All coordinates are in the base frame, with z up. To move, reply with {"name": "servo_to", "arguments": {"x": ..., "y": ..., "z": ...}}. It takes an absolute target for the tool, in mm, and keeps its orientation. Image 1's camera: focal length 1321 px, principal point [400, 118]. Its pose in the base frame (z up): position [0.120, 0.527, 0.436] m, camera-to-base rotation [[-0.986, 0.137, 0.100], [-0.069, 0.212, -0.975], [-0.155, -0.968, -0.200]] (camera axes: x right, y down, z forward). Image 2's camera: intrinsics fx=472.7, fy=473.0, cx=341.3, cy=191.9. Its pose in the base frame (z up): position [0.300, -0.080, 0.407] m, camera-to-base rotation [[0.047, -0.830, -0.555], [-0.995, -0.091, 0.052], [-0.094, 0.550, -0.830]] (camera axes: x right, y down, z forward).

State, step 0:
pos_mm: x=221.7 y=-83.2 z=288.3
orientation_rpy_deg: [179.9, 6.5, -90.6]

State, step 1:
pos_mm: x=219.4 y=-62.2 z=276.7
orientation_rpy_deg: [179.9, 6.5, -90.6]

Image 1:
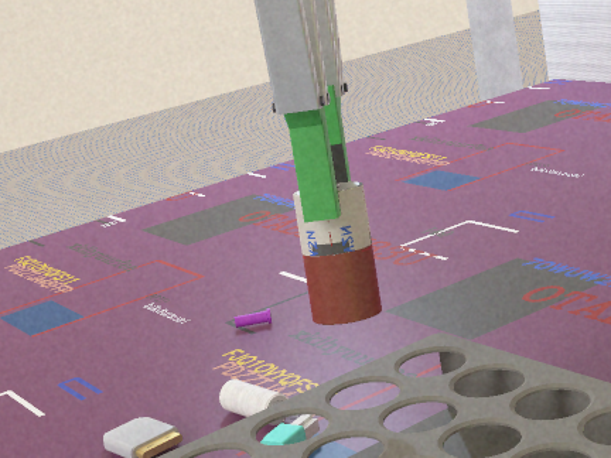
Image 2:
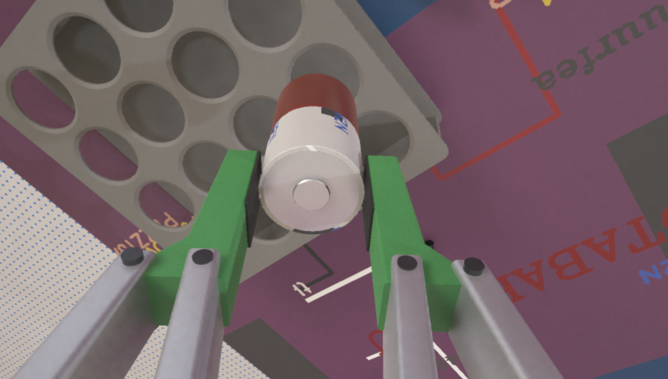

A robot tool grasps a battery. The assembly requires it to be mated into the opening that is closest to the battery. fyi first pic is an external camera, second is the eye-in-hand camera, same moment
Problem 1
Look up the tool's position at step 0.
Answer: x=221.7 y=-83.2 z=288.3
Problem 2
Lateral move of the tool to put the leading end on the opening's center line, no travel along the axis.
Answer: {"name": "servo_to", "arguments": {"x": 217.6, "y": -60.9, "z": 276.7}}
